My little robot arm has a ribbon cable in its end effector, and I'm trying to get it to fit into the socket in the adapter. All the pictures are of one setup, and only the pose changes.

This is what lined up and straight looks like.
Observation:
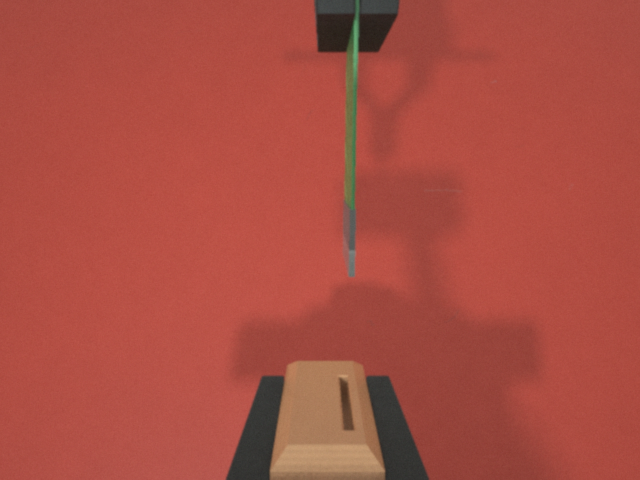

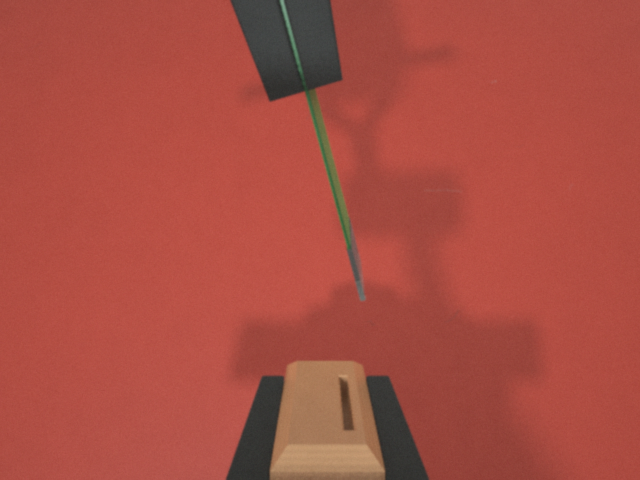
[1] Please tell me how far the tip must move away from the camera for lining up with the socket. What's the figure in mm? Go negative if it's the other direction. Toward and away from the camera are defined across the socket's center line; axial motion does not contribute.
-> -7.7

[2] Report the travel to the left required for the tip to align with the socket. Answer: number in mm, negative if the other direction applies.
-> +2.3

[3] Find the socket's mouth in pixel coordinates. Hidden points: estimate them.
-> (345, 399)

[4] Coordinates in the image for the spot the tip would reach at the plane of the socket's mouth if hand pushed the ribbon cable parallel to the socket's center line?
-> (358, 376)

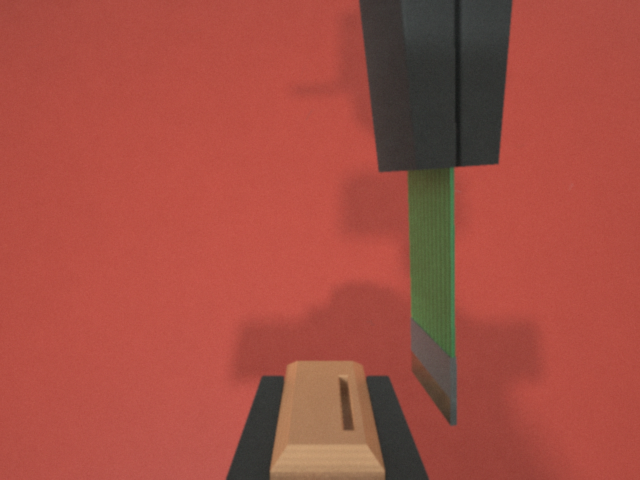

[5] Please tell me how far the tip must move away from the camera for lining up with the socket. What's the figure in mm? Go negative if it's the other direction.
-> +5.4

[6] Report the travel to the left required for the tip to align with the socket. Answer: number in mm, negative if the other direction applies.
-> +14.0

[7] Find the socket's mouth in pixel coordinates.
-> (345, 399)

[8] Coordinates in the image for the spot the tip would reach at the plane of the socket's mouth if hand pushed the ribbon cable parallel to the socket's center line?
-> (429, 431)

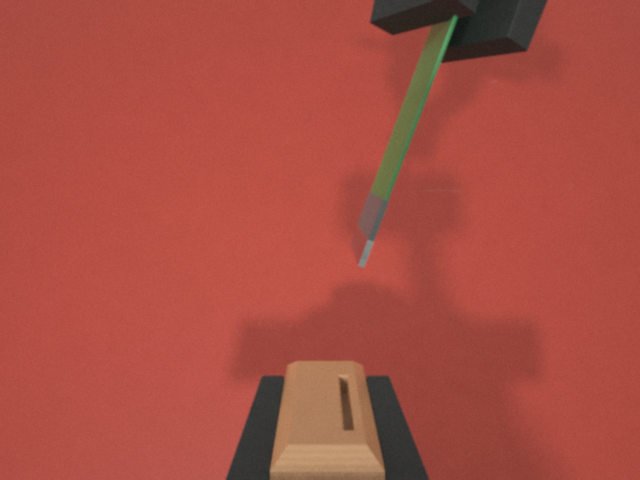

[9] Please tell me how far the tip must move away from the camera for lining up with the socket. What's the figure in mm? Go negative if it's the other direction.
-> +1.1

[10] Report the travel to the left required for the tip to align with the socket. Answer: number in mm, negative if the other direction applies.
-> +1.3

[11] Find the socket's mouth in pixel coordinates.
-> (345, 399)

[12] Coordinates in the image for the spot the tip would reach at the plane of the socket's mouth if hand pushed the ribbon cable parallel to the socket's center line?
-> (353, 403)

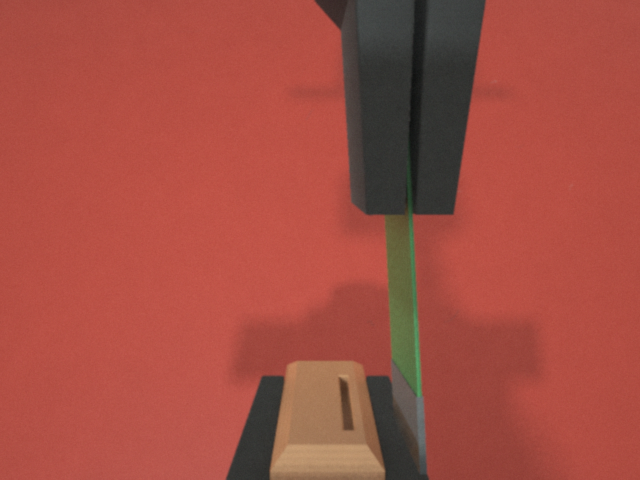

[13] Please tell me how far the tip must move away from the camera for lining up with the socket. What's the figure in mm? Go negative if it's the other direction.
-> +10.6

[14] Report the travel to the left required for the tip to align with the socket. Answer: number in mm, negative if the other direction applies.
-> +10.2

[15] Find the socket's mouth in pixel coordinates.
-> (345, 399)

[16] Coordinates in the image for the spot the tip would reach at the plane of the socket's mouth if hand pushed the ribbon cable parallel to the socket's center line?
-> (407, 451)
